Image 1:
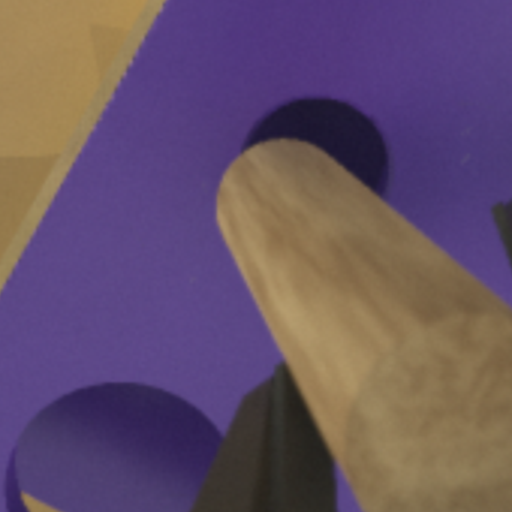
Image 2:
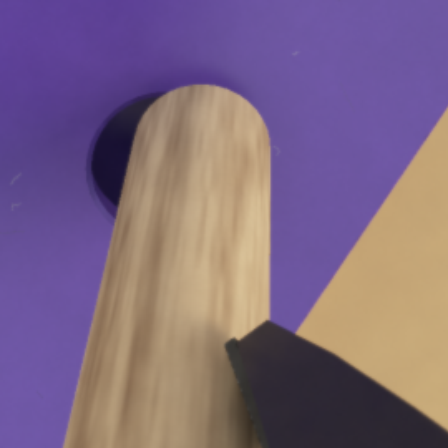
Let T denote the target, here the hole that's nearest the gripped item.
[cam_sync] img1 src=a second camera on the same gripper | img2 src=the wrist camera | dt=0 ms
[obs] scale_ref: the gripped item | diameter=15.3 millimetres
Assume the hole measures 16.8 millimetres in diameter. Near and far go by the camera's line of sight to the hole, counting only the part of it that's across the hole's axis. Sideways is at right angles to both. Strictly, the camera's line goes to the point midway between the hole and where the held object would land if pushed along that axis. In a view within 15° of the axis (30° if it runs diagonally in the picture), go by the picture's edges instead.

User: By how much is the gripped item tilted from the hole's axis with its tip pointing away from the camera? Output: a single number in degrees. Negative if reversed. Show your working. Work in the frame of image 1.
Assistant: Tip at (283, 205)
50 mm back along its center line: (365, 308)
If it were straight, that would be at (276, 386)
The difference has a component of 72.8 px nearer to the camera
At about 11.52 px/mm, that's 72.8 / 11.52 = 6.3 mm
Its back end leans asin(6.3 / 50) = 7° that way, so its tip points further from the camera
Answer: 7
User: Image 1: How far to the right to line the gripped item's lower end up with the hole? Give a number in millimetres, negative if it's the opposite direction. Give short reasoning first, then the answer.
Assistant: Tip at (283, 205), hole at (317, 169)
Gap along the axis ≈ 3.7 mm
Pushed straight in, it lands at (283, 196)
Its miss has a component of 33.5 px to the left
Scale that way ≈ 8.63 px/mm
Offset = 33.5 / 8.63 = 3.9 mm
Answer: 3.9
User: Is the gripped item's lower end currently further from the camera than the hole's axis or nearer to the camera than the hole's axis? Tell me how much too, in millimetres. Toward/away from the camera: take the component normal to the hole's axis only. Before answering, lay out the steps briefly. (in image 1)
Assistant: Image 1: tip at (283, 205), hole at (317, 169)
Image 2: tip at (201, 148), hole at (163, 168)
Let g be the gap along the axis, d the offset away from image 1's camera, and s the offset to the right in image 1
s ≈ -3.9 mm
In image 1 it looks 4.0 mm out along the axis: 0.27 g + 0.96 d + 0.04 s = 4.0
In image 2 it looks -0.8 mm out along the axis: 0.28 g - 0.91 d - 0.3 s = -0.8
Solving: g = 3.7 mm, d = 3.3 mm
Answer: Further, 3.3 mm
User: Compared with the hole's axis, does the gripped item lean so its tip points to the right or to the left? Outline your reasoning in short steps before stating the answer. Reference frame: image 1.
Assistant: Tip at (283, 205)
50 mm back along its center line: (365, 308)
If it were straight, that would be at (276, 386)
The difference has a component of 88.8 px to the right
At about 12.28 px/mm, that's 88.8 / 12.28 = 7.2 mm
Its back end leans asin(7.2 / 50) = 8° that way, so its tip points to the left
Answer: Left
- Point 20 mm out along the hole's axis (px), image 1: (319, 221)
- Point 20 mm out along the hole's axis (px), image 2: (180, 219)
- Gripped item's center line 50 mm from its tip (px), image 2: (175, 372)
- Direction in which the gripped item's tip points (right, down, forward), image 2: [0.13, -0.41, 0.90]
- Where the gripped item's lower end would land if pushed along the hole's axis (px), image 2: (198, 140)
